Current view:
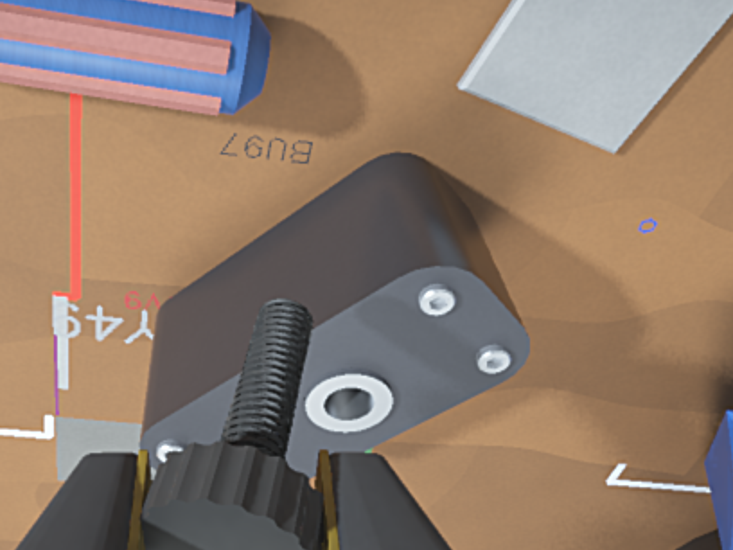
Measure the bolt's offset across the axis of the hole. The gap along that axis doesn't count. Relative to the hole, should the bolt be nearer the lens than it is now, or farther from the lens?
Farther
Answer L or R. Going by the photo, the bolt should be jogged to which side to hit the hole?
R
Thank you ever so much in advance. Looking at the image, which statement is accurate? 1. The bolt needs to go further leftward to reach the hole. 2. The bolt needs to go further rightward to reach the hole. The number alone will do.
2
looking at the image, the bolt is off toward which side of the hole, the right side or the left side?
the left side
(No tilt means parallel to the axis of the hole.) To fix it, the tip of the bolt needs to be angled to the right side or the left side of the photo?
It needs to be angled to the left side.
